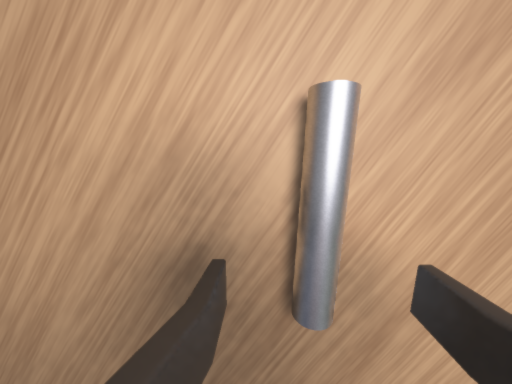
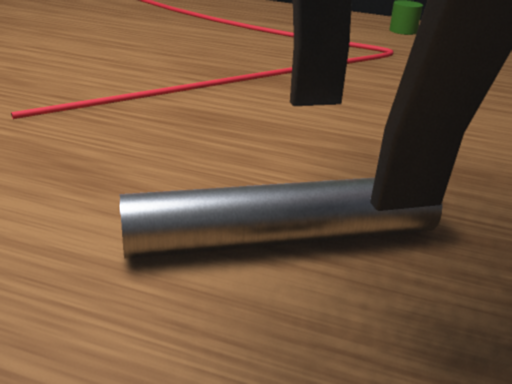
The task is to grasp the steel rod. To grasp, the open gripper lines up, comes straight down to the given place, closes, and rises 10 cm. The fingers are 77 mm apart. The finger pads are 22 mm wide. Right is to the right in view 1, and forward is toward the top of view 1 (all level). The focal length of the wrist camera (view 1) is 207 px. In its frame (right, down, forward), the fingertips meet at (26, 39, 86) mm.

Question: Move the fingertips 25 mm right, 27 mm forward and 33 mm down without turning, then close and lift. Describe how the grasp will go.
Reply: It's held firmly, and lifts cleanly.
